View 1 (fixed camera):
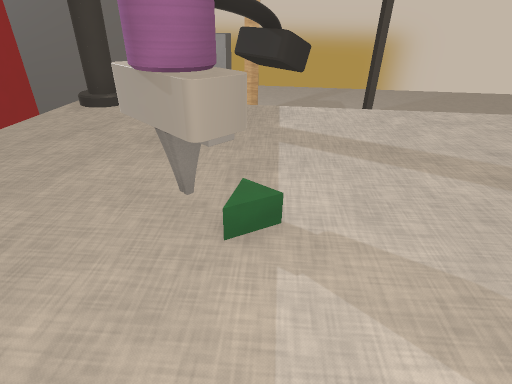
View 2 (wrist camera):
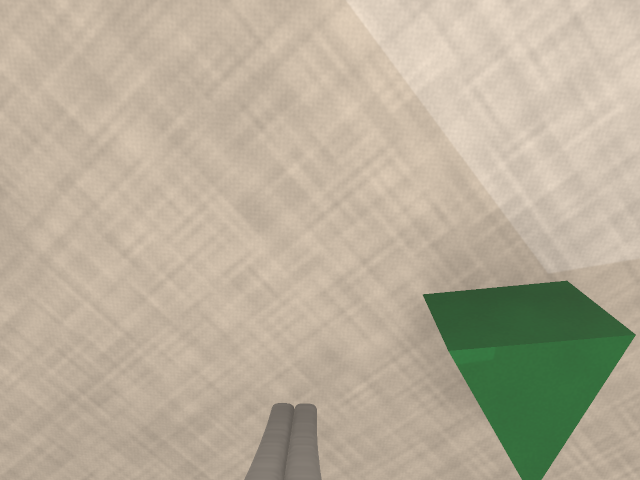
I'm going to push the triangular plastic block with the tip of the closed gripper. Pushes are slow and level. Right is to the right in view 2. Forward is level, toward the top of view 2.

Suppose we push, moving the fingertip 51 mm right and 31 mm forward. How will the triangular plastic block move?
It slides, and turns clockwise by about 40° (seen from above).

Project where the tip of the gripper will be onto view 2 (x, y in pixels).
(483, 323)

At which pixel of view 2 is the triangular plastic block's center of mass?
(512, 362)

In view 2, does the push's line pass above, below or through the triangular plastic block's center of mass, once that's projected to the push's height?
Above it
